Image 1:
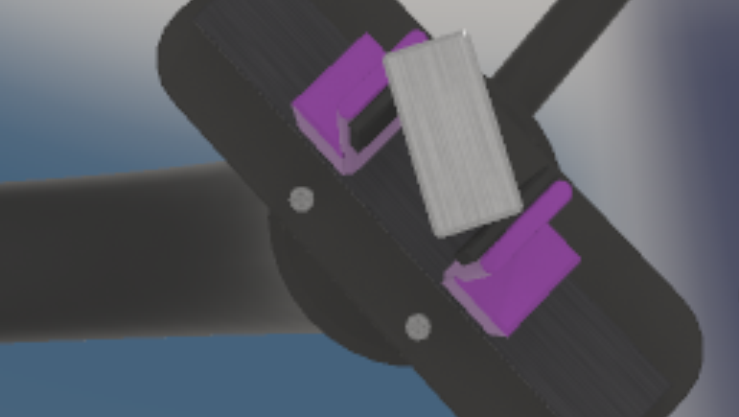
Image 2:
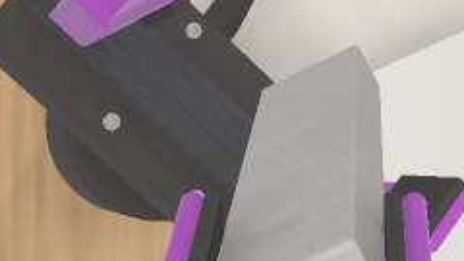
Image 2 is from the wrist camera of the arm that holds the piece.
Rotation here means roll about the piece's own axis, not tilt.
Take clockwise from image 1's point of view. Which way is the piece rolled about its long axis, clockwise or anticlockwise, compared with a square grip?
clockwise
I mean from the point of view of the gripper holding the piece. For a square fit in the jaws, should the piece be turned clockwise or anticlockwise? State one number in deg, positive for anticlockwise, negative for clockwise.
-27
